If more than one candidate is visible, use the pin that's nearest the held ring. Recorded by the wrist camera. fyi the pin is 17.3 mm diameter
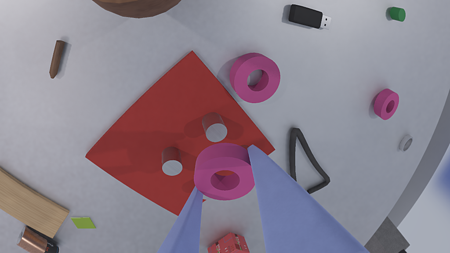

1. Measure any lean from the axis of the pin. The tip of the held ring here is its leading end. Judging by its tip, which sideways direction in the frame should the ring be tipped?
Left
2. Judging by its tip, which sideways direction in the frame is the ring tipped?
Right
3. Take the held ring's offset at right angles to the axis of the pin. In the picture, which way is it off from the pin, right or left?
left
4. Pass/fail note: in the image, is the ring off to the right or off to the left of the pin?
Off to the left
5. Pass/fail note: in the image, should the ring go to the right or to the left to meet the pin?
To the right
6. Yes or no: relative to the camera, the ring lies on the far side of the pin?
Yes
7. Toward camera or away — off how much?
5 mm away from the camera.
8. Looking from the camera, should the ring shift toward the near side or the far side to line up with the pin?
Near side
